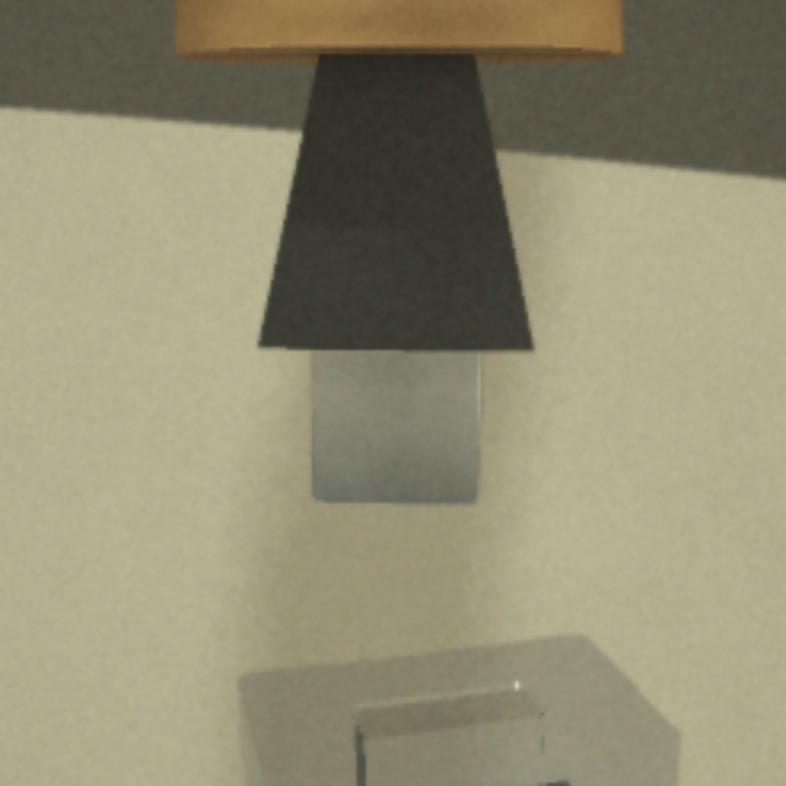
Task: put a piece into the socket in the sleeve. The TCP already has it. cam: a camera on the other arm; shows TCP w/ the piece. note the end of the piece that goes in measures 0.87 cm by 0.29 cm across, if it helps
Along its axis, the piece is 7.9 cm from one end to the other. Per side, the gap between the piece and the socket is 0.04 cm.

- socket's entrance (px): (448, 710)
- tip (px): (396, 496)
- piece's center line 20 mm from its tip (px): (398, 110)
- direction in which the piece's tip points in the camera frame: [0.00, 1.00, 0.08]
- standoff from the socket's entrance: 11 mm
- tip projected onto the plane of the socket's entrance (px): (400, 680)
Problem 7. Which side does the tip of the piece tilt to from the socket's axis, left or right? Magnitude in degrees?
left, 2 degrees
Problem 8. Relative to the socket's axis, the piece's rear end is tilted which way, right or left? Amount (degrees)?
right, 2 degrees
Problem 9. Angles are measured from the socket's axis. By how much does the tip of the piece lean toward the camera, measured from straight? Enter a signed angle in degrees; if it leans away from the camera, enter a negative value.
2°
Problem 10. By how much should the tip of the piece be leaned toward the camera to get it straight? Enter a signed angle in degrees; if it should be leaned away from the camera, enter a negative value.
-2°
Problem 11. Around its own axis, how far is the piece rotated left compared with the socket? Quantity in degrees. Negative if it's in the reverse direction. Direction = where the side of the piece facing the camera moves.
16
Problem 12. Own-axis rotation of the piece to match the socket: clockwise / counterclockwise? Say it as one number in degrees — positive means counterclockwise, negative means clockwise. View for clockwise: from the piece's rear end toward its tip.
16
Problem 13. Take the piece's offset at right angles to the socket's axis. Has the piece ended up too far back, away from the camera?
Yes
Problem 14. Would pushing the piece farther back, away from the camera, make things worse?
Yes
